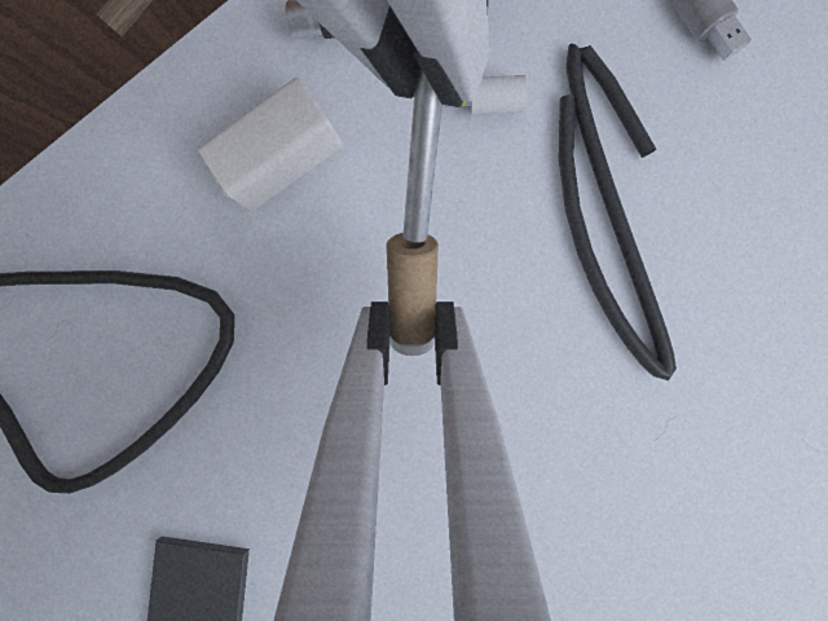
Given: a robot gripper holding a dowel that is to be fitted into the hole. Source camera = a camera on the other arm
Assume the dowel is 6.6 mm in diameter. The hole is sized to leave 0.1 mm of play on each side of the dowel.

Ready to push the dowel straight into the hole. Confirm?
No. Swing the dowel's back end 5° to the left and 5° toward the viewer, pivoting on its tip. Move the dowel 0.7 mm to the left and 1.4 mm toward the viewer. Then push it straight in.

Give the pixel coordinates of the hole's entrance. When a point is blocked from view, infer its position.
(412, 242)

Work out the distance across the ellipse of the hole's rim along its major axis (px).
25 px

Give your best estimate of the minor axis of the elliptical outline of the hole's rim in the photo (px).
12 px

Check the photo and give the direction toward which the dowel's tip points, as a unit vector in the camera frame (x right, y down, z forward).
[-0.09, 0.84, 0.53]

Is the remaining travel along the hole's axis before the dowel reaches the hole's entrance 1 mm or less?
Yes

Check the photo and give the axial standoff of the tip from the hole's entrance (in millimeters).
0.5 mm

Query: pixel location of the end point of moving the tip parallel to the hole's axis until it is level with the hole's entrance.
(414, 240)
